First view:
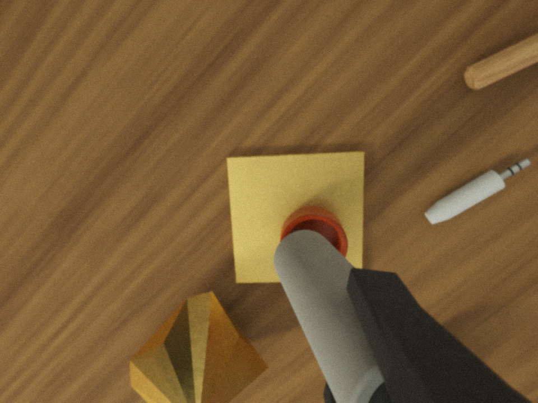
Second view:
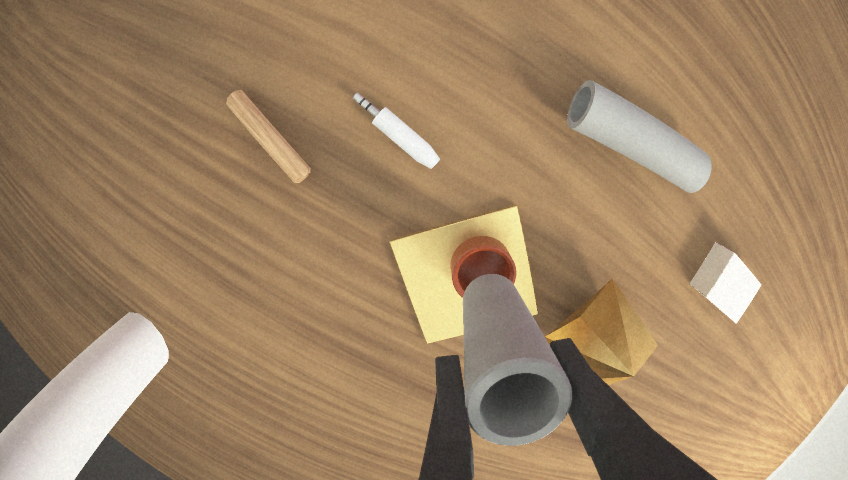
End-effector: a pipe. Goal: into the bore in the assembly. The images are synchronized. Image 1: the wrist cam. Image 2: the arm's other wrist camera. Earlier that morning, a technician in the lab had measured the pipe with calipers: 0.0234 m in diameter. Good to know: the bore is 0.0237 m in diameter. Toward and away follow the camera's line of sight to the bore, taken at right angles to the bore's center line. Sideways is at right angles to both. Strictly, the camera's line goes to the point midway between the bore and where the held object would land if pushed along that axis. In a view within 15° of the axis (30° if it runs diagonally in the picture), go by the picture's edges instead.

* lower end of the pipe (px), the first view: (303, 258)
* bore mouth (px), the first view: (313, 246)
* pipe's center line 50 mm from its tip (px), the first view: (353, 330)
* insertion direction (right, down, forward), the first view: [0.06, -0.24, 0.97]
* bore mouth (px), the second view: (484, 276)
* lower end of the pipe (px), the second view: (490, 301)
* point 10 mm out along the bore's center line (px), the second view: (488, 286)
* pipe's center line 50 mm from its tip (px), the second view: (505, 354)
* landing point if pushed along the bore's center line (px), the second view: (486, 286)
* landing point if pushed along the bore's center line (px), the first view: (302, 245)
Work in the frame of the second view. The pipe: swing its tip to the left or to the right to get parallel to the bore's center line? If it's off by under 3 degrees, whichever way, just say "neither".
neither
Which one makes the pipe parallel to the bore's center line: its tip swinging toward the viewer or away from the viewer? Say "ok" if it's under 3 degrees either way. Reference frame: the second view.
toward
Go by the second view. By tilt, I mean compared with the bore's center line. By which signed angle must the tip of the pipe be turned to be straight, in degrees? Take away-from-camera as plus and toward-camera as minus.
-13°
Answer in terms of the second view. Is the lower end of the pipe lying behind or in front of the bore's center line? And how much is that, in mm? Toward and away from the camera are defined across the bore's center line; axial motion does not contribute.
behind, 4.9 mm
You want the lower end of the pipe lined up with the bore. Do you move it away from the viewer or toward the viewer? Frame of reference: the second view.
toward
